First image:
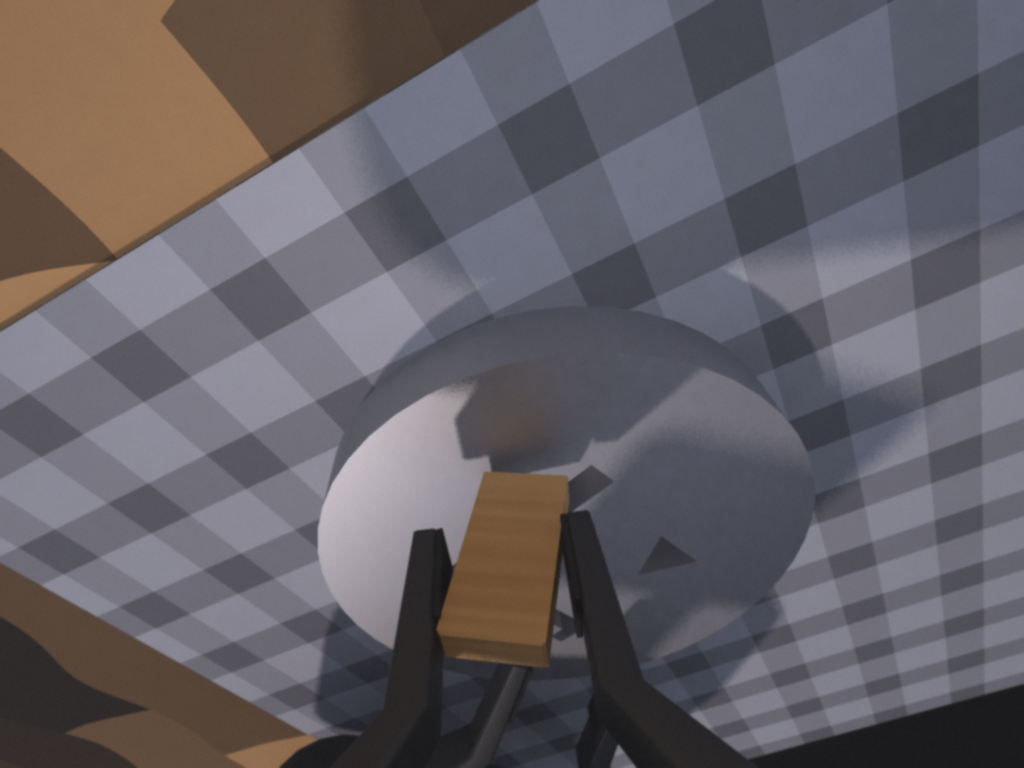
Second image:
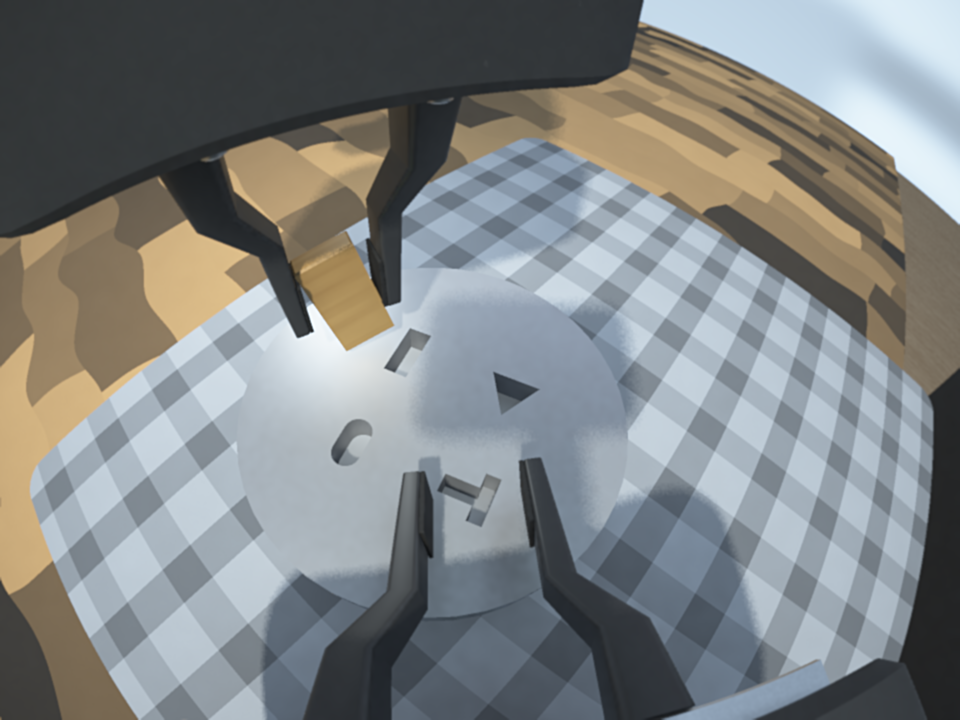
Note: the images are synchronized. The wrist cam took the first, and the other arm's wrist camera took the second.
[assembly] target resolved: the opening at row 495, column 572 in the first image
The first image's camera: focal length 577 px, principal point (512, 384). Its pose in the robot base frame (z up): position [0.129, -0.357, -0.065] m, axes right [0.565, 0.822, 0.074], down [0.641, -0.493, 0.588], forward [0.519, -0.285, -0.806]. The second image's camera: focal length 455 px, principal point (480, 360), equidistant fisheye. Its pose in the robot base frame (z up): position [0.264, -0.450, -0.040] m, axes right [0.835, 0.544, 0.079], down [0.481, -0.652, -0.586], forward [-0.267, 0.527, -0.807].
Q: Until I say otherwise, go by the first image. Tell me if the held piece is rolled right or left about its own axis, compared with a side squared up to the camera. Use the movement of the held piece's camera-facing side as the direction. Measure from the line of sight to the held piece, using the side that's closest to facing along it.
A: Left
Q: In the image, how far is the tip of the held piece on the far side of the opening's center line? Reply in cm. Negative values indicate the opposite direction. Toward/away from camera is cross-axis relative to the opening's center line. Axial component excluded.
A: -0.93
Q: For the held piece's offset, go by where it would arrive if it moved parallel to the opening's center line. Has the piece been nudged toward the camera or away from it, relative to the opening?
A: Toward it
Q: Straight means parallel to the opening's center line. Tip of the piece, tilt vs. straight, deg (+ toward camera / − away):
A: -3°
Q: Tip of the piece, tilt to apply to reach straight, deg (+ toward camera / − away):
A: 3°
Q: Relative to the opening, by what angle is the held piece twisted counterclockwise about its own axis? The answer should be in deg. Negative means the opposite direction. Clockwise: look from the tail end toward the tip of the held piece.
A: -40
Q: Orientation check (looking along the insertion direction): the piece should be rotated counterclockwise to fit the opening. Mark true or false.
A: True
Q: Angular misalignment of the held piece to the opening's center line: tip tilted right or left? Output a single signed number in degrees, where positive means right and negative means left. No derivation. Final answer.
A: +14
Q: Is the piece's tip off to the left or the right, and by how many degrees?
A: The right, 14°
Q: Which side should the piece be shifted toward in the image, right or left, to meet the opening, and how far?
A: Right, 8.3 mm
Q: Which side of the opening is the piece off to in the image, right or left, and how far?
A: Left, 8.3 mm
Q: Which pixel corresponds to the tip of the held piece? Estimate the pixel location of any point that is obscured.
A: (527, 484)
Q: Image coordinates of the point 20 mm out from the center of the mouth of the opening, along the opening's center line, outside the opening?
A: (590, 580)
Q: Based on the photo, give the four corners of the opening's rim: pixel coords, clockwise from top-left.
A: (531, 508), (591, 464), (614, 481), (555, 523)
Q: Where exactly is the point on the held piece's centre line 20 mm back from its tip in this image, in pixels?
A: (508, 572)
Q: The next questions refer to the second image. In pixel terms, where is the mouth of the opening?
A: (407, 351)
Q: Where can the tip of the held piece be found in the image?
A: (367, 332)
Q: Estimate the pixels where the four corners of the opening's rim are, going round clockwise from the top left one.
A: (410, 327), (431, 335), (405, 377), (383, 368)
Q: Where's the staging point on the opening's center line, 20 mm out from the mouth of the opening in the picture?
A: (404, 304)
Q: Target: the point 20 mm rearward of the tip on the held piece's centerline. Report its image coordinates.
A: (340, 287)
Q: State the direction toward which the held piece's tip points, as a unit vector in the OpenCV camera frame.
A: [0.15, 0.52, 0.84]
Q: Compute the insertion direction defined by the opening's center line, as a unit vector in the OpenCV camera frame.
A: [-0.08, 0.59, 0.81]
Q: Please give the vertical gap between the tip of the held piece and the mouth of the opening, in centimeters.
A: 0.38
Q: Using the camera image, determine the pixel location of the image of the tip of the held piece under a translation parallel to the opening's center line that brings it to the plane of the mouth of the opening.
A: (368, 340)
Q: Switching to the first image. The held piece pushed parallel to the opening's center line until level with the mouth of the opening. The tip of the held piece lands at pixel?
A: (525, 469)
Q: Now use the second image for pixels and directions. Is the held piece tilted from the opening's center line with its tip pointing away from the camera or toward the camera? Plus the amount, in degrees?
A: 1 deg away
